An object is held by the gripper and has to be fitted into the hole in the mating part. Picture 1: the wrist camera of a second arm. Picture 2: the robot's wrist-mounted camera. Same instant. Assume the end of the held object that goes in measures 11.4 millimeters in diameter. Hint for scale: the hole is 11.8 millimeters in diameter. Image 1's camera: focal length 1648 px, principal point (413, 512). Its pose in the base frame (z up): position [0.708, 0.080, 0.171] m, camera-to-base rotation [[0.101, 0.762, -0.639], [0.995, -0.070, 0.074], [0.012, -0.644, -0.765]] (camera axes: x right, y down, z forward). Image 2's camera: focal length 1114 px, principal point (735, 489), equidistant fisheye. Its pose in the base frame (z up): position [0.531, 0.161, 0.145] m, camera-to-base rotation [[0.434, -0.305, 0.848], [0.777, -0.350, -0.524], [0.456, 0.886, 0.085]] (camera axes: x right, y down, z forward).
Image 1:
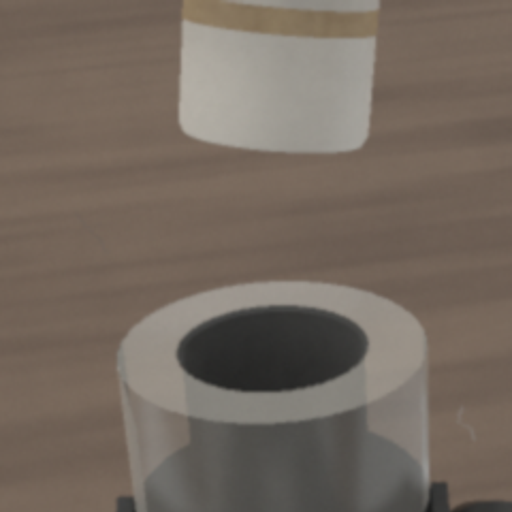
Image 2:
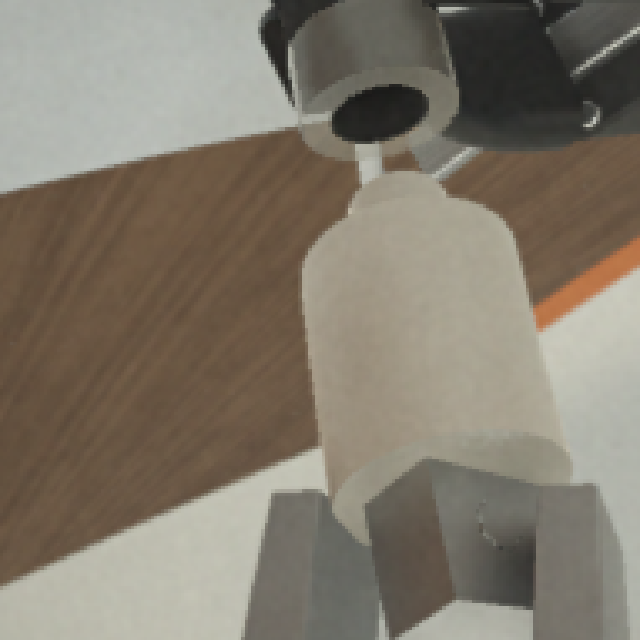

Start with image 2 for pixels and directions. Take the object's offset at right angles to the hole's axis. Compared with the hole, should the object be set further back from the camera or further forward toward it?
Further back
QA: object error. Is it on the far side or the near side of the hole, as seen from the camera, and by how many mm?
Near side, 2 mm
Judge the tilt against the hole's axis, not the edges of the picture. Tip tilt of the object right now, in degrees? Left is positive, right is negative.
-2°
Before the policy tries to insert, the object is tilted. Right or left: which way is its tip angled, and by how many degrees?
Right, 2 degrees
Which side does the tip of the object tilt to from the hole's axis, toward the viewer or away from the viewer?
away
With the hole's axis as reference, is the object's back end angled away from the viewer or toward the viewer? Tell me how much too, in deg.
toward, 13°
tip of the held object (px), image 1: (273, 136)
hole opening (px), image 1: (272, 346)
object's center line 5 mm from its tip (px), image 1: (278, 51)
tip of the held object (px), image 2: (397, 203)
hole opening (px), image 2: (379, 115)
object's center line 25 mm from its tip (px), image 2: (430, 384)
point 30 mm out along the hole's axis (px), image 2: (431, 337)
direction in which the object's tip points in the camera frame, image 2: [-0.30, -0.87, 0.39]
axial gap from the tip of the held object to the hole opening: 14 mm
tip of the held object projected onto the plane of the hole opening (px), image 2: (376, 108)
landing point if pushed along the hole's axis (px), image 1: (286, 336)
